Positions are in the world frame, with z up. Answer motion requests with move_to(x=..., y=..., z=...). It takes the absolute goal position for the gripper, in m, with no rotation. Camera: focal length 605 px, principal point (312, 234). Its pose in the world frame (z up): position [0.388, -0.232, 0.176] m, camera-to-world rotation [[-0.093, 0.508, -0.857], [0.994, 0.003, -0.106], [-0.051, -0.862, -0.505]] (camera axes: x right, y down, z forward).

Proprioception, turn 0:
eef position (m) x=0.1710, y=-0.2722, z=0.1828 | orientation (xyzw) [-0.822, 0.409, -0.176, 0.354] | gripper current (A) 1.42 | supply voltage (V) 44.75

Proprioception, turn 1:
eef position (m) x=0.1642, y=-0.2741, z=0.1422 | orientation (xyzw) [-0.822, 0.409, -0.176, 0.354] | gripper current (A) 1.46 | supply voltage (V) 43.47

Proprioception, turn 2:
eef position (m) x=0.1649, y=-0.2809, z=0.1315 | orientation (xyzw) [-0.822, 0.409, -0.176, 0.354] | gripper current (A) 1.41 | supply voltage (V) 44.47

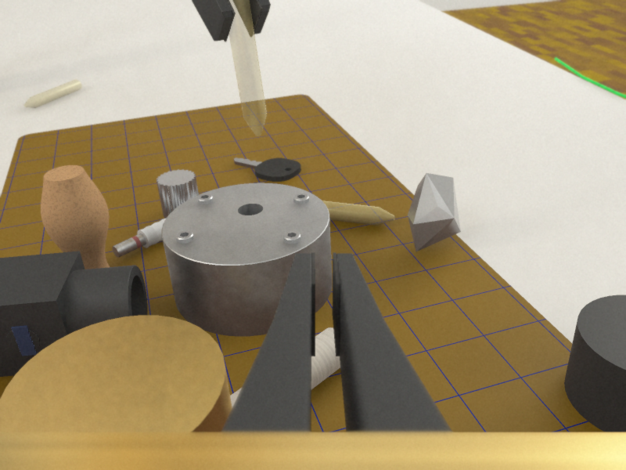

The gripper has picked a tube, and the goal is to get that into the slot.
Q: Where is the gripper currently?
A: x=0.1649, y=-0.2809, z=0.1315
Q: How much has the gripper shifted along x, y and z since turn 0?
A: x=-0.0061, y=-0.0087, z=-0.0513
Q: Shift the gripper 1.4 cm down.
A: move_to(x=0.1649, y=-0.2809, z=0.1175)
